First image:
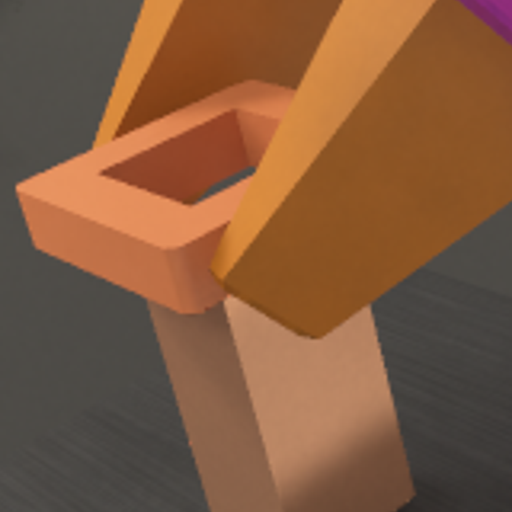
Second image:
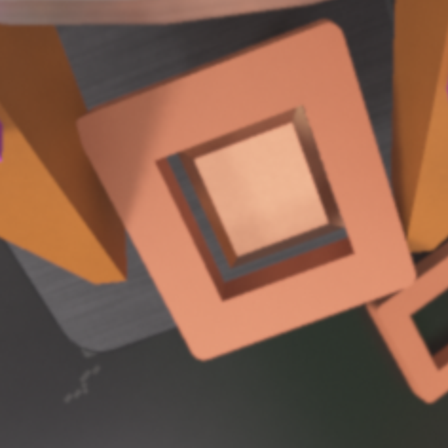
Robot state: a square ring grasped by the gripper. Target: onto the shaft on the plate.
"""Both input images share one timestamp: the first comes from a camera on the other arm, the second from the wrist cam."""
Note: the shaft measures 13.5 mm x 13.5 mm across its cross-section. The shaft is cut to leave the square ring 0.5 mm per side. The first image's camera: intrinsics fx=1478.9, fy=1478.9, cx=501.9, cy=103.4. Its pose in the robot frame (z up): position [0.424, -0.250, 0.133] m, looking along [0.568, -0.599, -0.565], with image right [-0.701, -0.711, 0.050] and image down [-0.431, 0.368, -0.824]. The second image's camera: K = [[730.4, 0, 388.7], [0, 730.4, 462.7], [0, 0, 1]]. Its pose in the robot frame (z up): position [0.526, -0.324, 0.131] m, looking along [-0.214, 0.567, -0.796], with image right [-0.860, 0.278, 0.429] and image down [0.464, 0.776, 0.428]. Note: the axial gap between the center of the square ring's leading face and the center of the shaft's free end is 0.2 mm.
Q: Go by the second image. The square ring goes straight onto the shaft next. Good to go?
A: Yes. It's lined up and straight, so push it straight on.
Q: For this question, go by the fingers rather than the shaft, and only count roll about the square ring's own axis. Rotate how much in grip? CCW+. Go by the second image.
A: -14°
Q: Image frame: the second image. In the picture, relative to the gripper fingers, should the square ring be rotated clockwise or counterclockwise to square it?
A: It should be rotated clockwise.
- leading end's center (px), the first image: (231, 215)
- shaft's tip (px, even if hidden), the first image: (234, 218)
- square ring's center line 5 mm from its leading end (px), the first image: (217, 162)
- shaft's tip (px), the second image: (263, 192)
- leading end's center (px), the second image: (260, 194)
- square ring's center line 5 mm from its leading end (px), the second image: (260, 207)
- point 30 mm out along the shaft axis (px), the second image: (264, 300)
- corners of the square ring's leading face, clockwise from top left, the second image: (82, 110), (332, 14), (409, 264), (201, 340)
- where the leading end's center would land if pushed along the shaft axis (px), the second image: (260, 194)
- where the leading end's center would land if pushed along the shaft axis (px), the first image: (231, 217)
